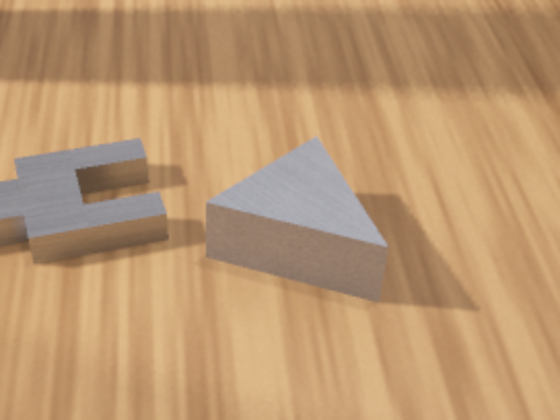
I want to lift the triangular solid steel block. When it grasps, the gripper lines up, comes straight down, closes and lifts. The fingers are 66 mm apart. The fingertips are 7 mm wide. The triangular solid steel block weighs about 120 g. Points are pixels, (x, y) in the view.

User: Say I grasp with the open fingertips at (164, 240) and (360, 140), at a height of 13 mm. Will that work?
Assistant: Yes
